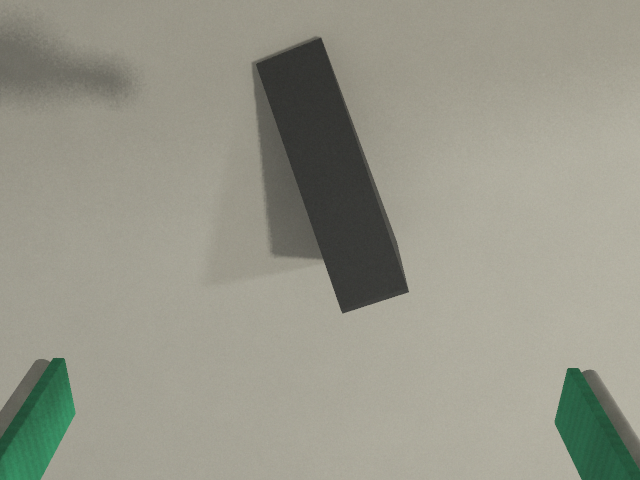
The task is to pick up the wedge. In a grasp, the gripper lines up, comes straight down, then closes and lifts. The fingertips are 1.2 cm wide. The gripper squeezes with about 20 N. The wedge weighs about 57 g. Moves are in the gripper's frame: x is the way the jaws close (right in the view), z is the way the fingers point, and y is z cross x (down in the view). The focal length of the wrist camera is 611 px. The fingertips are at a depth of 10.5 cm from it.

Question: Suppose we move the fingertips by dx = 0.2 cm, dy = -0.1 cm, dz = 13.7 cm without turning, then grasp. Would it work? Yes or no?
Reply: No
